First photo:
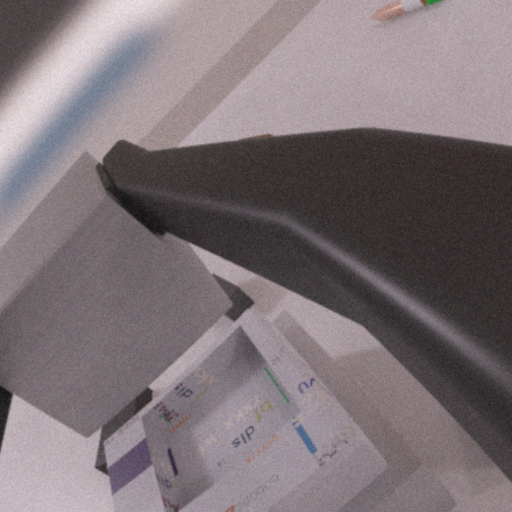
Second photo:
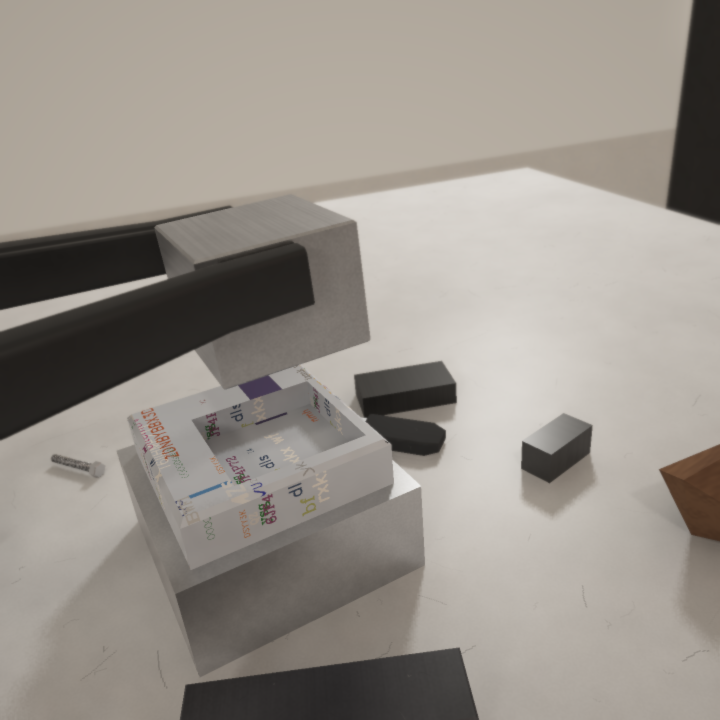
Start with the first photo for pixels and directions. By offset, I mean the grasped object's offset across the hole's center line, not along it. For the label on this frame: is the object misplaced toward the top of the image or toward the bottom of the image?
Top
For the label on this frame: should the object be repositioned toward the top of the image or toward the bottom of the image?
Bottom
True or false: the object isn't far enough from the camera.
True
